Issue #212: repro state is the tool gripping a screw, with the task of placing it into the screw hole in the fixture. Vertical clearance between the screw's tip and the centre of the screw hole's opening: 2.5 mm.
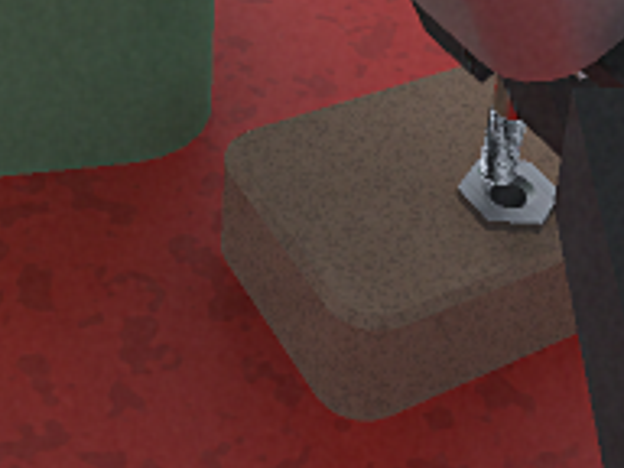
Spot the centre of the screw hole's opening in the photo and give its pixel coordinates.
(509, 190)
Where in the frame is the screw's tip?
(496, 172)
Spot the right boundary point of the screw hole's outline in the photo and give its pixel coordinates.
(528, 194)
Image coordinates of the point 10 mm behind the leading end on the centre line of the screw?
(505, 129)
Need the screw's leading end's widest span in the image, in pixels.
36 px
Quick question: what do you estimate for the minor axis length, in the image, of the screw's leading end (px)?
26 px
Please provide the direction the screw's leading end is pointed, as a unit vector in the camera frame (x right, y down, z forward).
[-0.05, 0.77, 0.63]
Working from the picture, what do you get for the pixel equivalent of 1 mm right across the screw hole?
6.3
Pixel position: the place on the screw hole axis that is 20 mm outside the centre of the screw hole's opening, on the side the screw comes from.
(529, 93)
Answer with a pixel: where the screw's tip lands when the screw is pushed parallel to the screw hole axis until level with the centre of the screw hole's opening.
(494, 184)
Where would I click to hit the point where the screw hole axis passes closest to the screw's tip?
(511, 178)
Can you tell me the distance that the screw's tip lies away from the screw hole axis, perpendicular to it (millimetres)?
2.6 mm
